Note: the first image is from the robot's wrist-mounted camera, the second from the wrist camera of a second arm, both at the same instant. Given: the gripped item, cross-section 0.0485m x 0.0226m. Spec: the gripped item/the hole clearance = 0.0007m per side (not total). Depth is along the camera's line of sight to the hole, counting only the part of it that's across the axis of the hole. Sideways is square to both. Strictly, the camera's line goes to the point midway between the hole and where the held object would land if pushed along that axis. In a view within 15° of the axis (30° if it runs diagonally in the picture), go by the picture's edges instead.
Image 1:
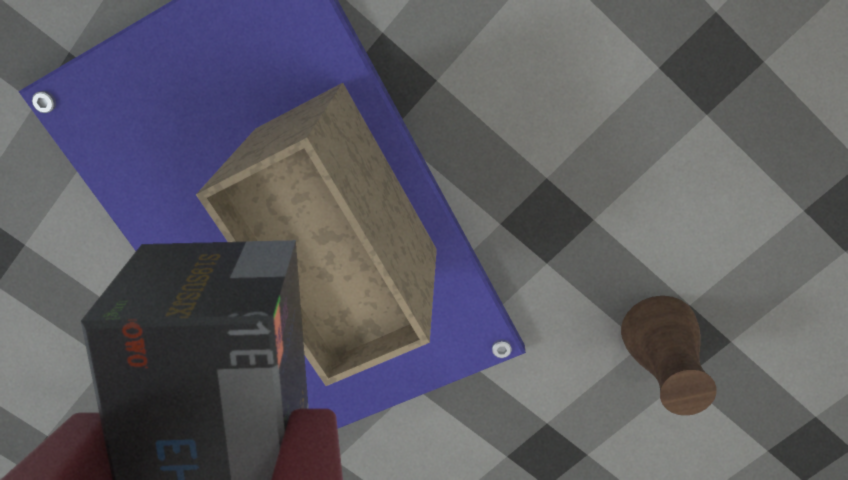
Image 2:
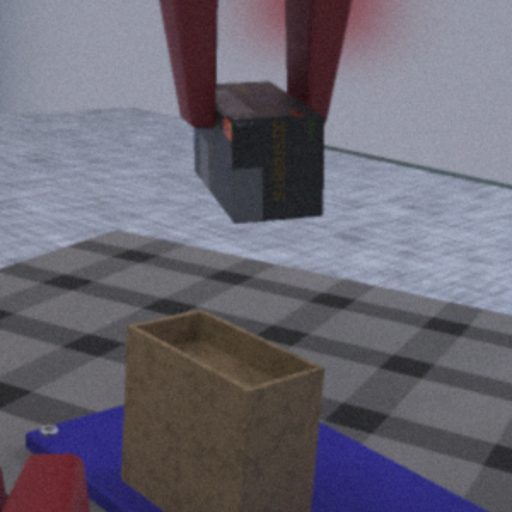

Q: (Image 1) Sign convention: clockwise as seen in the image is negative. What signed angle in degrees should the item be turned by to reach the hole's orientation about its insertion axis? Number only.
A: 27
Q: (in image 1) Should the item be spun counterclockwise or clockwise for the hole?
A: Counterclockwise
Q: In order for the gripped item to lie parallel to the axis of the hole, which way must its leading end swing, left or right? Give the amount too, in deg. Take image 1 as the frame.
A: Right, 4°
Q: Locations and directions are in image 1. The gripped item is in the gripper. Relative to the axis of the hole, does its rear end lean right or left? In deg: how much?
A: Right, 4°
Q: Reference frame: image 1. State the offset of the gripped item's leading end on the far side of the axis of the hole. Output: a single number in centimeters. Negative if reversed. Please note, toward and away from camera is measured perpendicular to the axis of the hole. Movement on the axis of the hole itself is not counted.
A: -0.02
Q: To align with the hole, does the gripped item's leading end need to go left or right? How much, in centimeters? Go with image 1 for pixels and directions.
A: Right, 0.57 cm
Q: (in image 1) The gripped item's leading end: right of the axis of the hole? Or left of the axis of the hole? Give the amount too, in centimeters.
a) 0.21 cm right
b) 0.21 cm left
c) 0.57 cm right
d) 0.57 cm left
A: d
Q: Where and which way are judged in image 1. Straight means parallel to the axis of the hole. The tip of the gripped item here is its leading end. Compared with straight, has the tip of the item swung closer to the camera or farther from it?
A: farther
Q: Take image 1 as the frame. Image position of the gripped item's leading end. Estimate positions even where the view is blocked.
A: (236, 380)
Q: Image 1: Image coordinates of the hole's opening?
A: (317, 271)
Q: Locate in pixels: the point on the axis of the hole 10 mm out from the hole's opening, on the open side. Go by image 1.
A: (308, 293)
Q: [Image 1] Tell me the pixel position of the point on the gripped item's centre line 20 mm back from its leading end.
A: (209, 460)
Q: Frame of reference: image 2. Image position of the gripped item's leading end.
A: (254, 193)
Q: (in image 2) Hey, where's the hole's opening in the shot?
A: (222, 346)
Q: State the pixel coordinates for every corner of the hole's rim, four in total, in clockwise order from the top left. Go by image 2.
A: (135, 326), (200, 311), (316, 367), (249, 387)
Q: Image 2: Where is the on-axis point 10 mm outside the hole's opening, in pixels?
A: (225, 312)
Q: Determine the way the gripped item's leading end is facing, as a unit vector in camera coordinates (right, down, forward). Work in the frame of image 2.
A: [0.00, 0.94, 0.33]
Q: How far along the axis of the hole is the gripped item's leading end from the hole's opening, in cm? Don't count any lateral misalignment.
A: 4.40 cm
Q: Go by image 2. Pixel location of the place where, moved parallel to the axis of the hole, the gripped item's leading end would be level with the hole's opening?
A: (242, 349)
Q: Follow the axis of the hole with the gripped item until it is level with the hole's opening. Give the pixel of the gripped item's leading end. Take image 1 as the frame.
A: (292, 260)
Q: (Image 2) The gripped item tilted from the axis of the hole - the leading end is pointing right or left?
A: Right
